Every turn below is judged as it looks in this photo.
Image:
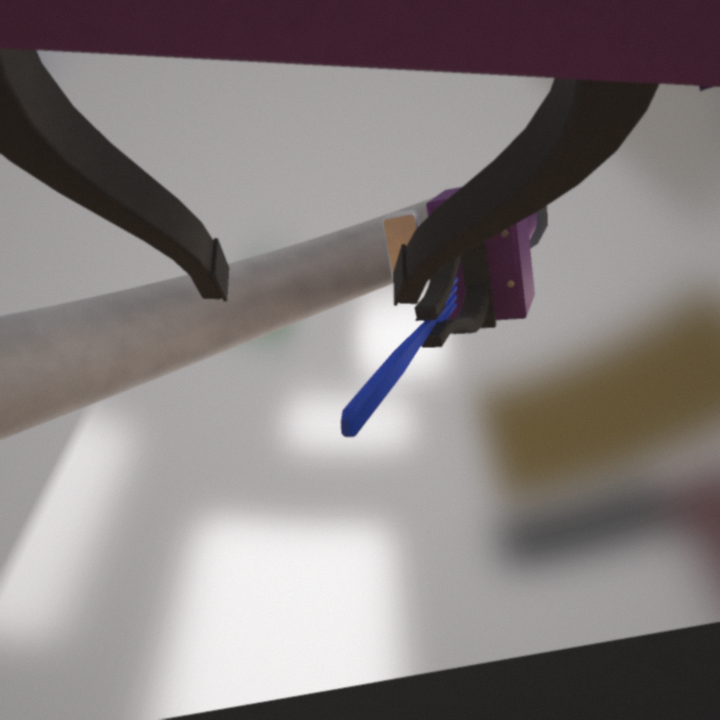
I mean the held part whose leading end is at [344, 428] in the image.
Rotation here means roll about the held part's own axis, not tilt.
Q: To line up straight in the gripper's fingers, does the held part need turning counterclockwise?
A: Yes
